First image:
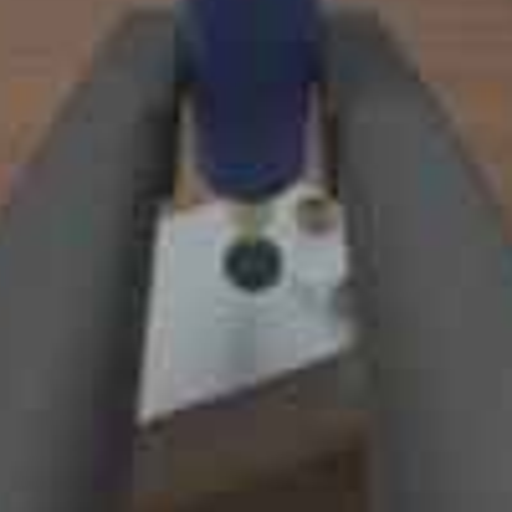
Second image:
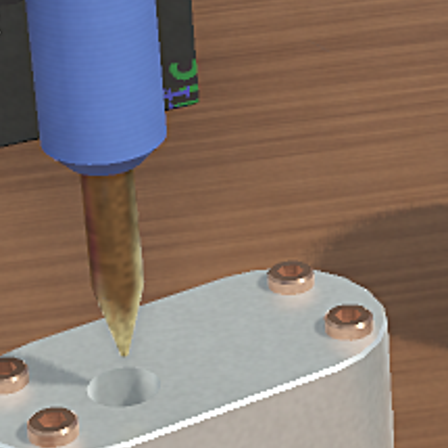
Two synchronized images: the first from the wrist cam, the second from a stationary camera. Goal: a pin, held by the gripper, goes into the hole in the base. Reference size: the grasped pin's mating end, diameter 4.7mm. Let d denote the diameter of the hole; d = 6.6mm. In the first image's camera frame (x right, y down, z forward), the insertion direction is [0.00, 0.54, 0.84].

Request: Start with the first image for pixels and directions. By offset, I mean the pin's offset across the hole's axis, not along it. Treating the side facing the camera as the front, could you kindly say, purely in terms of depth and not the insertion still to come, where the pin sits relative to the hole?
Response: Behind it
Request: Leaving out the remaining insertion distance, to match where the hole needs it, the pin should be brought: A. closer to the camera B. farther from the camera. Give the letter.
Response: A
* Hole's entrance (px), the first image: [253, 263]
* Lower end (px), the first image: [250, 243]
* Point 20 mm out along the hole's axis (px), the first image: [253, 181]
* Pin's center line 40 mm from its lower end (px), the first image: [250, 45]
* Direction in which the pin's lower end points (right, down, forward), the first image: [0.00, 0.54, 0.84]
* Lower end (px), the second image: [124, 354]
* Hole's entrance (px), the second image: [123, 387]
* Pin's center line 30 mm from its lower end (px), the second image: [94, 40]
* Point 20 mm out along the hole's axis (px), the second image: [104, 184]
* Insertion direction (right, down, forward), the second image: [0.08, 0.95, 0.32]
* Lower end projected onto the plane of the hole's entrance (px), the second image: [128, 390]
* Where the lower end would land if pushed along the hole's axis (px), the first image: [250, 256]
